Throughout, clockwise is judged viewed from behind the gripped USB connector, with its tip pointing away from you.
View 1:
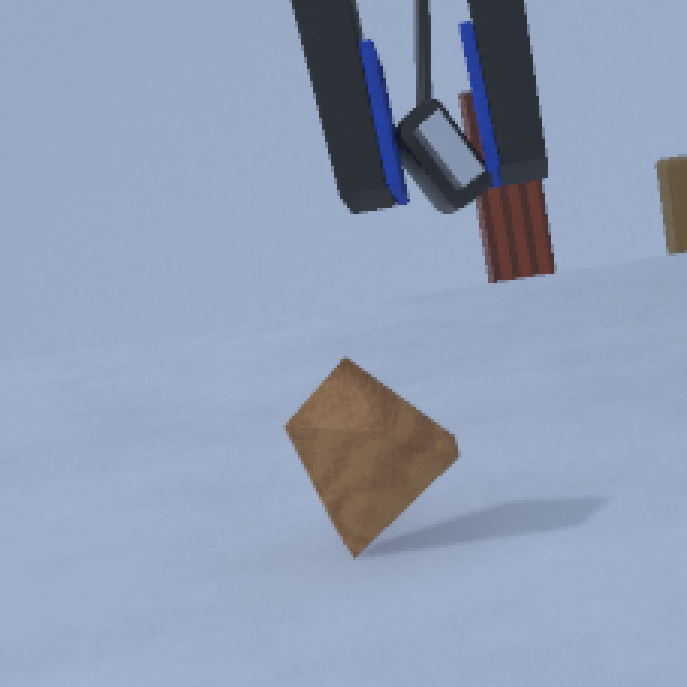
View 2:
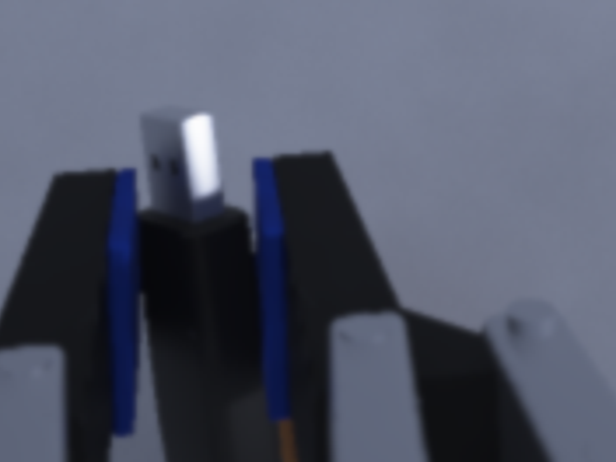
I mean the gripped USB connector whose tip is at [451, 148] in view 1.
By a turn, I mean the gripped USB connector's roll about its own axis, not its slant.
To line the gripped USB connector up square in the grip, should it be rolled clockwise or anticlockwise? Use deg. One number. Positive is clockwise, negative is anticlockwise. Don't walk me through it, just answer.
-27
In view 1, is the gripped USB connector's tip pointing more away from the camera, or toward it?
Toward
